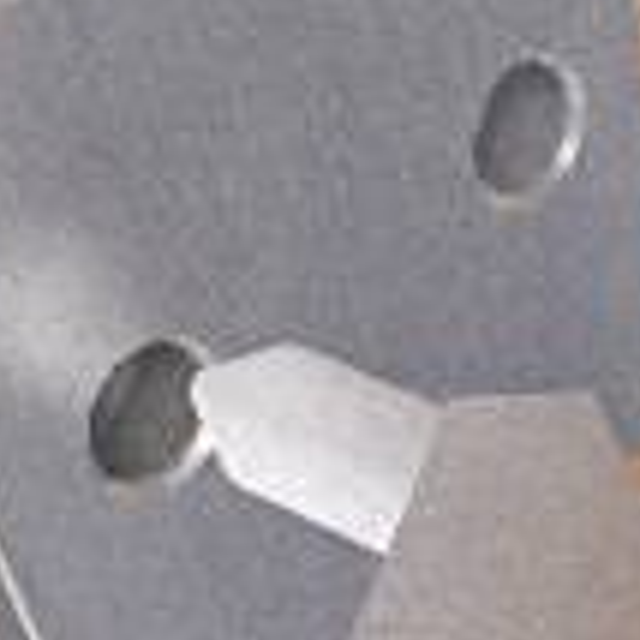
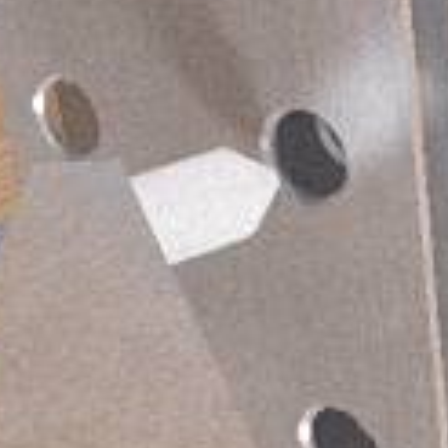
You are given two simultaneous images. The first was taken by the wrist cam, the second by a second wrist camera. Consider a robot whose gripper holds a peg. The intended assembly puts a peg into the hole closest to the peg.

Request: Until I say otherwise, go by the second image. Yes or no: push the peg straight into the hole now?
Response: No. Swing the peg's rear end 9.4° down in the image and 2.8° toward the camera, pivoting on its tip. Move the peg 0.005 m toward the camera. Then push it straight in.
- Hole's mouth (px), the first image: (156, 418)
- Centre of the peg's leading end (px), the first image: (203, 385)
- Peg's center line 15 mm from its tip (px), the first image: (324, 439)
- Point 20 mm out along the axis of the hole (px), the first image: (291, 491)
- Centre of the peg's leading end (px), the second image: (270, 180)
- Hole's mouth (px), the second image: (303, 157)
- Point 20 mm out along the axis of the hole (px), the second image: (221, 207)
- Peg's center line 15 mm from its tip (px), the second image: (198, 204)
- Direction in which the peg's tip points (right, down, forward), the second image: [0.82, -0.29, 0.49]
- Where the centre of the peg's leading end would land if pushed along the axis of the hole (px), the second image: (285, 170)
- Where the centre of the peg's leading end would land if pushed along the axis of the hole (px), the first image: (178, 372)
